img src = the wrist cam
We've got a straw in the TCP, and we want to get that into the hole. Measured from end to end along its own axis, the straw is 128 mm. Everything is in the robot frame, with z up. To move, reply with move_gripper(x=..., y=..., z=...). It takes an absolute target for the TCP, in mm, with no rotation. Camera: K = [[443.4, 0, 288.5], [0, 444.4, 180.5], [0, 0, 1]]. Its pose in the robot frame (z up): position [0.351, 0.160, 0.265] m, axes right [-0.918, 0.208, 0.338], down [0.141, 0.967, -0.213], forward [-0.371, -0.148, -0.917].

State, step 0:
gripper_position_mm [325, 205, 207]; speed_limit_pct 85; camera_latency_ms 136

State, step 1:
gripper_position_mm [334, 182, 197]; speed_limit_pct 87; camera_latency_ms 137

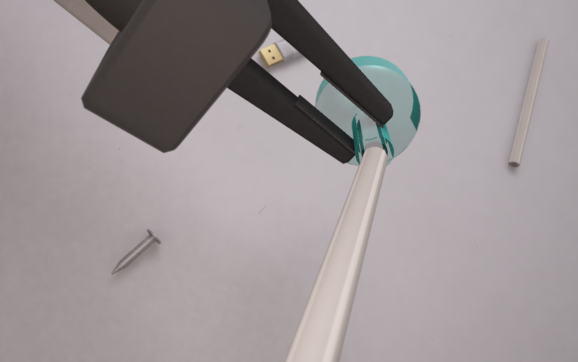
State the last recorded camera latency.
137 ms
